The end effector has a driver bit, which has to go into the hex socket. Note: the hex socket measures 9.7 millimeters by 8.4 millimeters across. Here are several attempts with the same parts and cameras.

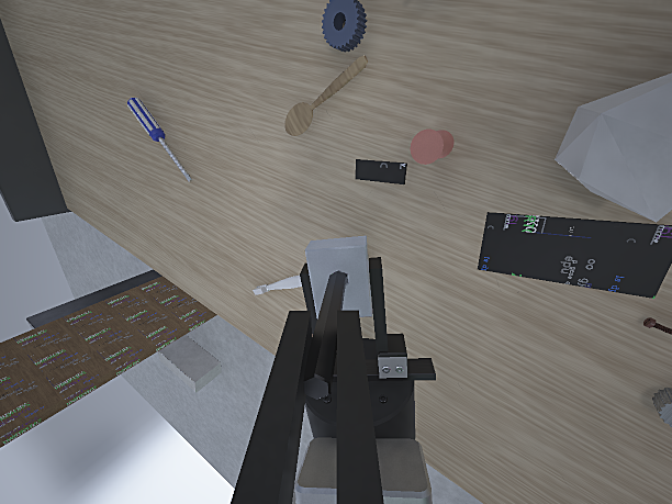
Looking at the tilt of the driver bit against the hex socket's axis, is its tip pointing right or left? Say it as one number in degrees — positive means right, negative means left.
-1
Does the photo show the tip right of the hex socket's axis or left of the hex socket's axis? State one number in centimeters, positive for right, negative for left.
-0.1
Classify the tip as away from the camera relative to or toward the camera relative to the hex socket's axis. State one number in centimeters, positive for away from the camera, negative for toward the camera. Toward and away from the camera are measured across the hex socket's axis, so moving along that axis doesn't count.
-0.3
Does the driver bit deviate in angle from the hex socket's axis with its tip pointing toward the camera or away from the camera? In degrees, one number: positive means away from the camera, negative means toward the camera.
1
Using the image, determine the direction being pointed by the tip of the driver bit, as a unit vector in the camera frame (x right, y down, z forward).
[0.09, -0.37, 0.93]
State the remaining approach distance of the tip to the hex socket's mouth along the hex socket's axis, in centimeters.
0.6 cm

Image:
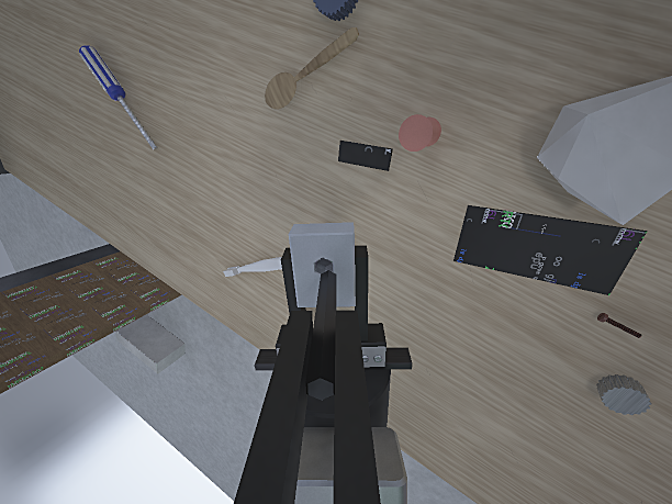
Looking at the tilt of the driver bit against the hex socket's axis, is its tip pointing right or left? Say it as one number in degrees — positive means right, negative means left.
-1
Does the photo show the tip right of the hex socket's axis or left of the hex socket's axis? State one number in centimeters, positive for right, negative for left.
0.3
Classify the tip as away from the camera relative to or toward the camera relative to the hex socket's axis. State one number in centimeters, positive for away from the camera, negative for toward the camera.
0.5
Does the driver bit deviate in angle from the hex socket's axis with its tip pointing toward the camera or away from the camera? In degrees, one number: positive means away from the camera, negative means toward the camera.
4
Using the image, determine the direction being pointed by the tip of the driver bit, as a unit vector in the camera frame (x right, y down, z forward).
[0.00, -0.38, 0.93]
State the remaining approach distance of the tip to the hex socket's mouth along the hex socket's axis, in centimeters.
0.1 cm

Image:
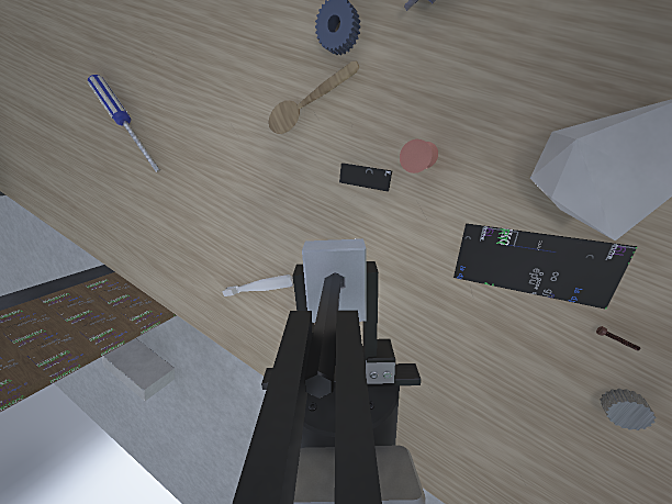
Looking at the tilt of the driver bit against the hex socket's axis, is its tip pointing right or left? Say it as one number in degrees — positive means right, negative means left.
2
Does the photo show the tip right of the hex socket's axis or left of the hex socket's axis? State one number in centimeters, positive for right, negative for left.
-0.2
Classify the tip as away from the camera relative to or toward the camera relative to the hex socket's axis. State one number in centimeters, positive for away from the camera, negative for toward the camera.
-0.1
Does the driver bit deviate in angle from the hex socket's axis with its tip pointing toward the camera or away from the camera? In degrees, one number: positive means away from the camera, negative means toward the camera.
2
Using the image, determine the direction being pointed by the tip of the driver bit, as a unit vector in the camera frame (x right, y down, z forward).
[0.04, -0.34, 0.94]
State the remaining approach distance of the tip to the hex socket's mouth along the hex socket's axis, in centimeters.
0.1 cm

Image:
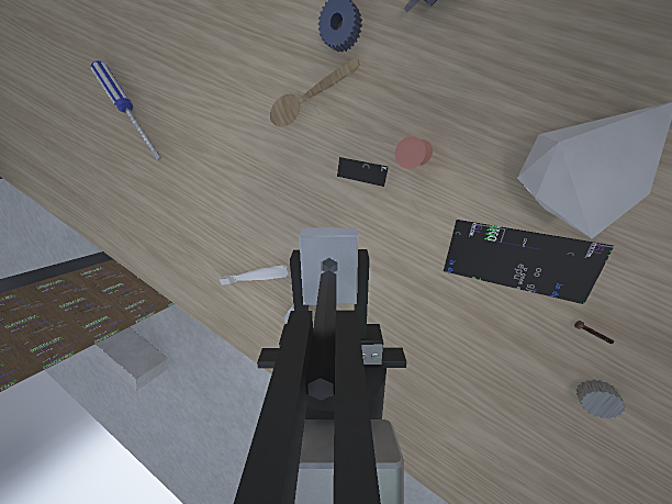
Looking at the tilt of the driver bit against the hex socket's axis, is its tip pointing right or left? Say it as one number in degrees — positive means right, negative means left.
0
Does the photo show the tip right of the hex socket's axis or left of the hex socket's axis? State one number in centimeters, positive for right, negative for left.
0.0
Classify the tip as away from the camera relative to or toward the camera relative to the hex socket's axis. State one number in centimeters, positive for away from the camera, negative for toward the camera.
0.0
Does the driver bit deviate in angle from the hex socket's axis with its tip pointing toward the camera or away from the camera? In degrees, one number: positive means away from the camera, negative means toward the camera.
0
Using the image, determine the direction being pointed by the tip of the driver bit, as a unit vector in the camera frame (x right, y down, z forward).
[0.00, -0.38, 0.93]
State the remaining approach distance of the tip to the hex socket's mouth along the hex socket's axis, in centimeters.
1.4 cm

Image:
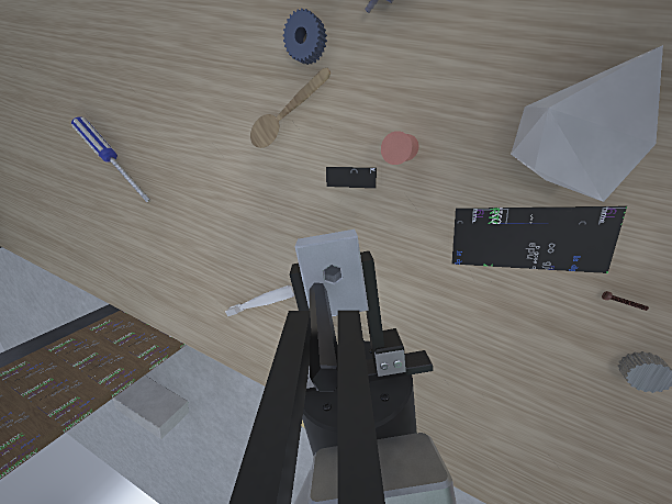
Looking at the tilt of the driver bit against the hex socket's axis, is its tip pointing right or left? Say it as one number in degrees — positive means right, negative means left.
-3
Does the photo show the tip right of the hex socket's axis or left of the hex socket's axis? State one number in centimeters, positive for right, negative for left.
-0.7
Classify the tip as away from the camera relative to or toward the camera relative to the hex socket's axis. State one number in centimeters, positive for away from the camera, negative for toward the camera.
0.7
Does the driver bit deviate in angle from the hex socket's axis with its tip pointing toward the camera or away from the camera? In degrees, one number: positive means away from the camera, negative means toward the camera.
5
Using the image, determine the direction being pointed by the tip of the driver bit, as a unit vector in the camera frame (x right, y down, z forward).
[-0.10, -0.25, 0.96]
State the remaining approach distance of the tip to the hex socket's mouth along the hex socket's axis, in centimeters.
0.3 cm

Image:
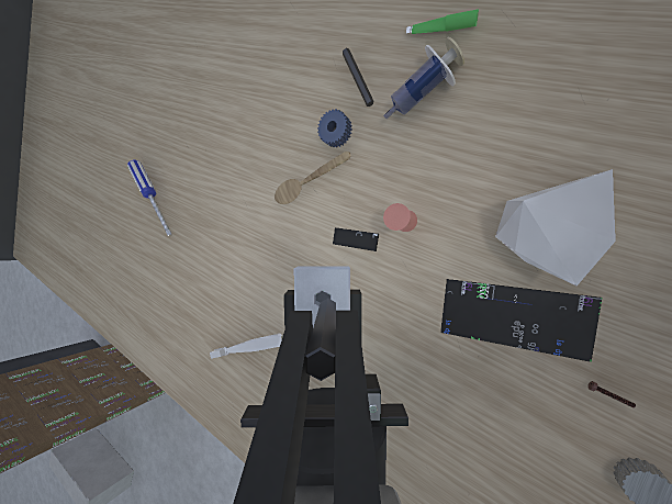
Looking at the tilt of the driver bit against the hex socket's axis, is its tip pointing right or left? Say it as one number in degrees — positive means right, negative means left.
0
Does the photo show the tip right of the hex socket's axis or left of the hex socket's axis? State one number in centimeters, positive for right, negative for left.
0.3
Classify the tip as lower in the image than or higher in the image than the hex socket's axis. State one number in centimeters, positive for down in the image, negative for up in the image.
0.1
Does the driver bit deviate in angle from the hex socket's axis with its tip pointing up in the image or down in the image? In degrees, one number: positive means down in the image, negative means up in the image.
0
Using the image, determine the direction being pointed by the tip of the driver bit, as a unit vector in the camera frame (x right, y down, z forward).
[0.00, -0.06, 1.00]
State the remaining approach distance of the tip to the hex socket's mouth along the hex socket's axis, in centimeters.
Hard to tell when looking along the axis: probably 0.3 to 2 cm. A side view would settle it.

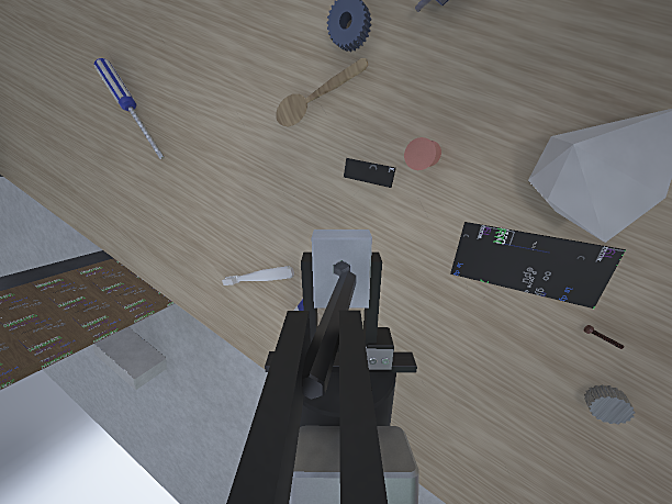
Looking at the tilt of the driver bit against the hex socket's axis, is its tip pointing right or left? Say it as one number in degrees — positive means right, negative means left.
10
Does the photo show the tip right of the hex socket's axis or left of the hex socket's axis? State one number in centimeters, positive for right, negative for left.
0.3
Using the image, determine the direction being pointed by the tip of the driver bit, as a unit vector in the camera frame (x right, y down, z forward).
[0.19, -0.37, 0.91]
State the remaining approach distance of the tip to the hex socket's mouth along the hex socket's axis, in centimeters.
1.1 cm

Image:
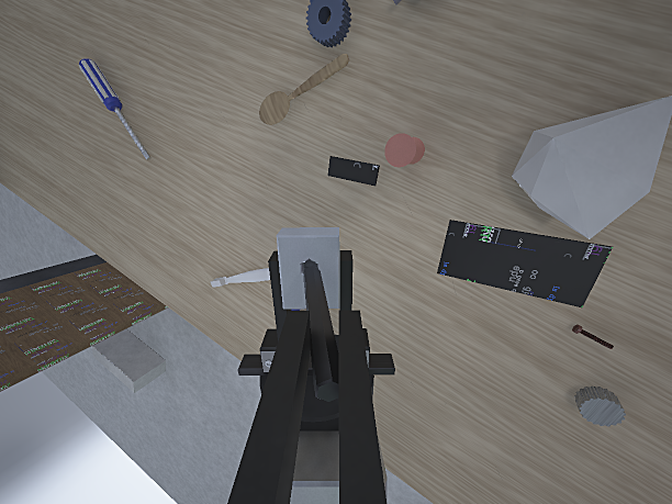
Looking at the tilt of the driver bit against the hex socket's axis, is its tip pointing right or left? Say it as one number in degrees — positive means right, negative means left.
-10
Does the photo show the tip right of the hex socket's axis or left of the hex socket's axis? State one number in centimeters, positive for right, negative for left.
0.1
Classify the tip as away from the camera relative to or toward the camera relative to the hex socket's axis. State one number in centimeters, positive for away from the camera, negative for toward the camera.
0.0
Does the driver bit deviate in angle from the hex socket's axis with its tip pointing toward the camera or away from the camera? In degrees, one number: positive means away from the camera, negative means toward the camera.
-1
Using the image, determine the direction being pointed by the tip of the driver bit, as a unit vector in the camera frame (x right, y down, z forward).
[-0.15, -0.43, 0.89]
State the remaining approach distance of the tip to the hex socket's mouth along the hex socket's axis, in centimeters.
0.6 cm
